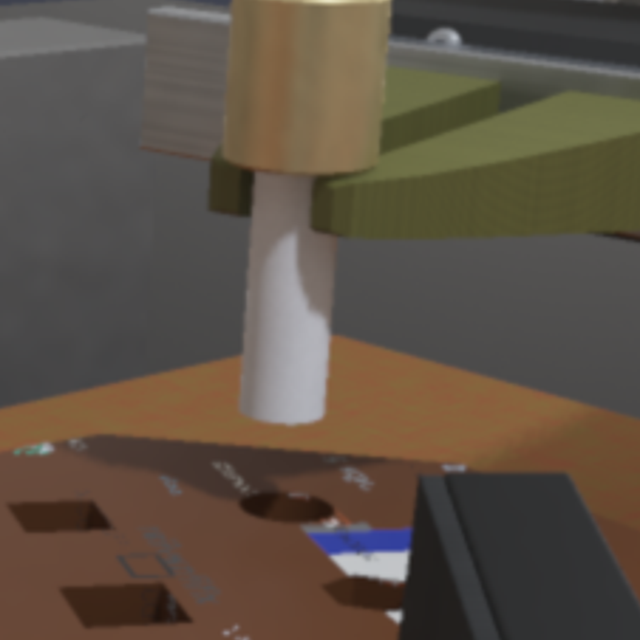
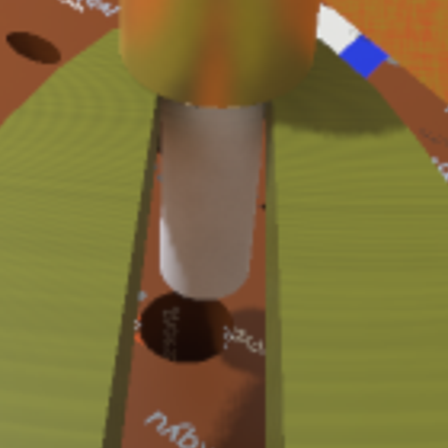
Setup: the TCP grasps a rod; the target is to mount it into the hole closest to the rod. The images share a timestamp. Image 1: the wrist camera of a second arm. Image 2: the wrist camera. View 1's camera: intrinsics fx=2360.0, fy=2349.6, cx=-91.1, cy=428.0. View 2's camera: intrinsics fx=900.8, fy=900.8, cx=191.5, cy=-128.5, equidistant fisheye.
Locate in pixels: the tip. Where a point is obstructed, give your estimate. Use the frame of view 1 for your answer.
[281, 411]
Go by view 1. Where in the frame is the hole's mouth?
[286, 507]
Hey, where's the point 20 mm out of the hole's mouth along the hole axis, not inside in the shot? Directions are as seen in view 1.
[298, 344]
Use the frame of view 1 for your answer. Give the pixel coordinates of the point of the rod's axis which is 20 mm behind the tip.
[293, 245]
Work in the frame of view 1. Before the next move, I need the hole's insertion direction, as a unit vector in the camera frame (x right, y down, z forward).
[-0.02, 0.95, 0.30]
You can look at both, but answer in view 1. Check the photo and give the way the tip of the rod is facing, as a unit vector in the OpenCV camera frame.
[-0.02, 0.95, 0.30]
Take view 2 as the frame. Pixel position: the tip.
[204, 266]
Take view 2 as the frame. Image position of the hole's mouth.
[186, 325]
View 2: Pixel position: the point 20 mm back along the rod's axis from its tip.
[212, 132]
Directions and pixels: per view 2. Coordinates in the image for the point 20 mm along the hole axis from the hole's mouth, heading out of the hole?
[191, 212]
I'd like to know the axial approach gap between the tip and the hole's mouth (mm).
11 mm
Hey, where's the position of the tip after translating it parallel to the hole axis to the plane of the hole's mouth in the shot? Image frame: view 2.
[201, 327]
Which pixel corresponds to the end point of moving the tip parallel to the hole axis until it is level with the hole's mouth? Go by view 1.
[274, 503]
